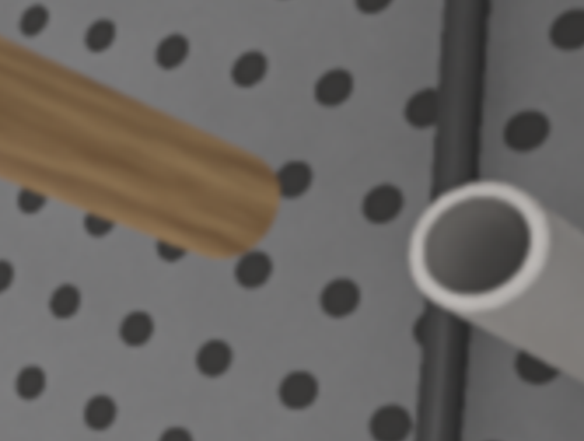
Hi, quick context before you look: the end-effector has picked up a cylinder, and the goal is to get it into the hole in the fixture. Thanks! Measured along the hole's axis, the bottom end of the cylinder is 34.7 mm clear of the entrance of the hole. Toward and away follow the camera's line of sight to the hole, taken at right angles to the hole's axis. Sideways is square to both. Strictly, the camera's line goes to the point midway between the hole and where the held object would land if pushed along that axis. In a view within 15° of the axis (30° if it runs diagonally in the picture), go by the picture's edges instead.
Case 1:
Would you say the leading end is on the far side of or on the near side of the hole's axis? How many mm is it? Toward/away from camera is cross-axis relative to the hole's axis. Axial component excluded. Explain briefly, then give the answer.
Leading end at [228, 205], hole at [475, 245]
Gap along the axis ≈ 34.7 mm
Pushed straight in, it lands at [389, 290]
Its miss has a component of 43.7 px to the far side
Scale that way ≈ 9.29 px/mm
Offset = 43.7 / 9.29 = 4.7 mm
Answer: far side, 4.7 mm
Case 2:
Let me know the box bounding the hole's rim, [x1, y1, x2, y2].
[422, 195, 531, 295]
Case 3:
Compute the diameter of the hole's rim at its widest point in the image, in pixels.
113 px
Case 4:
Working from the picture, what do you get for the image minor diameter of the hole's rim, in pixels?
96 px
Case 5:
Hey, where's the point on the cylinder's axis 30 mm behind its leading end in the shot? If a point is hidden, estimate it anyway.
[27, 120]
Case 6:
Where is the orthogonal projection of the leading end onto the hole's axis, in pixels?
[321, 150]
